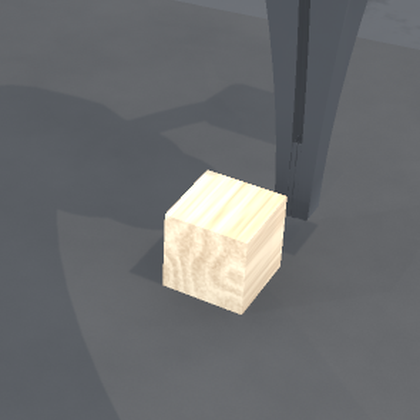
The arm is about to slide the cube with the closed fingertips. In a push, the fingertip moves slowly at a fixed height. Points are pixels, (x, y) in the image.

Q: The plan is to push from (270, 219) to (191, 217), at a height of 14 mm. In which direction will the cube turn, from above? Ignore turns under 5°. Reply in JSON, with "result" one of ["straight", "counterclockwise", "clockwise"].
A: {"result": "counterclockwise"}

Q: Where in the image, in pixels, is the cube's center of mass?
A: (224, 241)

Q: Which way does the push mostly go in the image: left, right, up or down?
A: left
